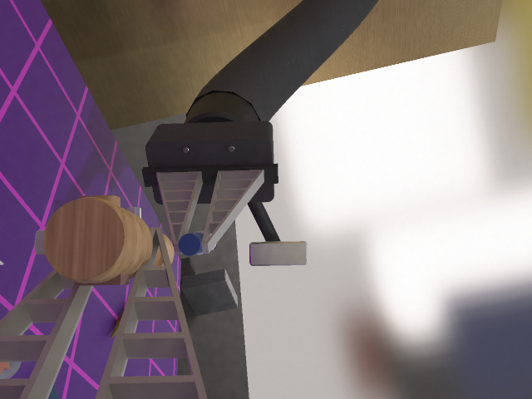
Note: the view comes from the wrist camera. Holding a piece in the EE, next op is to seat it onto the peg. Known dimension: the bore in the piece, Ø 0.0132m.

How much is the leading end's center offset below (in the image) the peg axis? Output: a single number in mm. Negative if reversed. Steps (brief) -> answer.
Leading end at (150, 254), peg at (189, 244)
Gap along the axis ≈ 68.2 mm
Pushed straight on, it lands at (184, 247)
Its miss has a component of 2.5 px toward the bottom of the picture
Scale that way ≈ 1.76 px/mm
Offset = 2.5 / 1.76 = 1.4 mm
Final answer: 1.4

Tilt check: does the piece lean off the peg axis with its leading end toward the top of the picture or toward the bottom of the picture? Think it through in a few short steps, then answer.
Leading end at (150, 254)
50 mm back along its center line: (112, 245)
If it were straight, that would be at (106, 263)
The difference has a component of 18.4 px toward the top of the picture
At about 3.14 px/mm, that's 18.4 / 3.14 = 5.9 mm
Its rear end leans asin(5.9 / 50) = 7° that way, so its leading end points toward the bottom of the picture
Final answer: Down
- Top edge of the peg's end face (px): (189, 233)
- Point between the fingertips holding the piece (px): (130, 235)
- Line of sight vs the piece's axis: 14 degrees
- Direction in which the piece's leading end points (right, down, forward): [0.00, 0.17, 0.98]
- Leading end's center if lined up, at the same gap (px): (157, 250)
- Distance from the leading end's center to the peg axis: 3.2 mm
